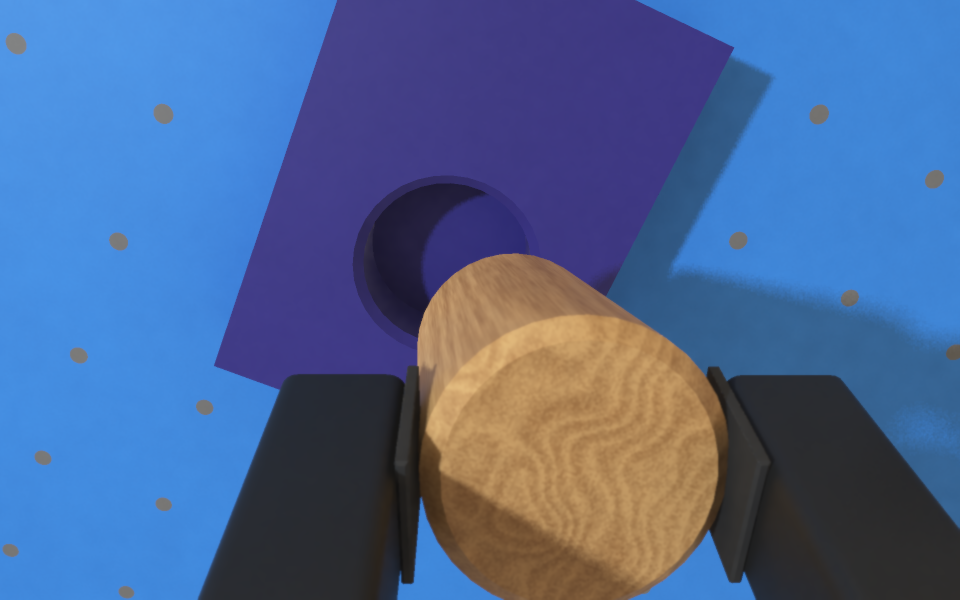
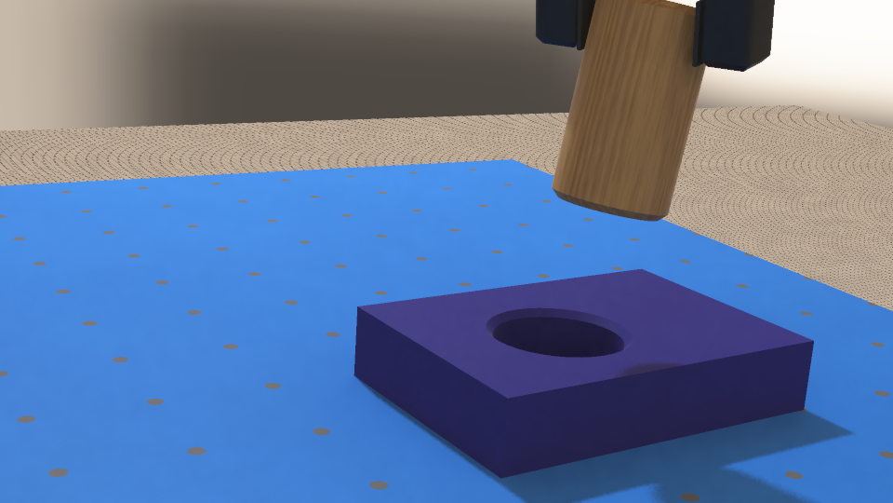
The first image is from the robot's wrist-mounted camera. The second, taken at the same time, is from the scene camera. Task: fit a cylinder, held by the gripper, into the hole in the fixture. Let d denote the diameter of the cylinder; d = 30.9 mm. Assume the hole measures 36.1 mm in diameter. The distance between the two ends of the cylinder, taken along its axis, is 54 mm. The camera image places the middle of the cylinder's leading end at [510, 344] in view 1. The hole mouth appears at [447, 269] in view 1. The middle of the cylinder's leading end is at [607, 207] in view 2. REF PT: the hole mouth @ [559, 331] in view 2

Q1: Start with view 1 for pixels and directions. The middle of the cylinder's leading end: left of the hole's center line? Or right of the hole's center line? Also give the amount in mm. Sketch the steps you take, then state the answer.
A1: Tip at [510, 344], hole at [447, 269]
Gap along the axis ≈ 37.2 mm
Pushed straight in, it lands at [501, 274]
Its miss has a component of 53.9 px right
Scale that way ≈ 4.69 px/mm
Offset = 53.9 / 4.69 = 11.5 mm
Answer: 11.5 mm right

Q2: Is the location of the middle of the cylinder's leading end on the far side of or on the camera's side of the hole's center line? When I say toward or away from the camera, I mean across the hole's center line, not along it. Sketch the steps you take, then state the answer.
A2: View 1: tip at [510, 344], hole at [447, 269]
View 2: tip at [607, 207], hole at [559, 331]
Let g be the gap along the axis, d the offset away from view 1's camera, and s the offset to the right in view 1
s ≈ 11.5 mm
In view 1 it looks 11.5 mm out along the axis: 0.31 g + 0.95 d - 0.11 s = 11.5
In view 2 it looks 33.1 mm out along the axis: 0.95 g - 0.29 d - 0.14 s = 33.1
Solving: g = 37.0 mm, d = 1.4 mm
Answer: far side

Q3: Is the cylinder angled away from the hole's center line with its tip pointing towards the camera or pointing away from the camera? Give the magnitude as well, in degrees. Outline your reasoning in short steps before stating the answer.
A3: Tip at [510, 344]
50 mm back along its center line: [573, 461]
If it were straight, that would be at [535, 538]
The difference has a component of 70.5 px towards the camera
At about 8.29 px/mm, that's 70.5 / 8.29 = 8.5 mm
Its rear end leans asin(8.5 / 50) = 10° that way, so its tip points away from the camera
Answer: 10° away

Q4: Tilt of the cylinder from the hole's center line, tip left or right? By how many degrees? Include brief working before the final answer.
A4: Tip at [510, 344]
50 mm back along its center line: [573, 461]
If it were straight, that would be at [535, 538]
The difference has a component of 36.8 px right
At about 9.8 px/mm, that's 36.8 / 9.8 = 3.8 mm
Its rear end leans asin(3.8 / 50) = 4° that way, so its tip points left
Answer: 4° left
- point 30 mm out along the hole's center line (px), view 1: [442, 321]
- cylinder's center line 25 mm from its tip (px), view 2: [631, 113]
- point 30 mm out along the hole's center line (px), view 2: [569, 224]
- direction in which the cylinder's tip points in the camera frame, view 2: [-0.22, 0.96, 0.17]
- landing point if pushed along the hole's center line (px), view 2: [594, 342]
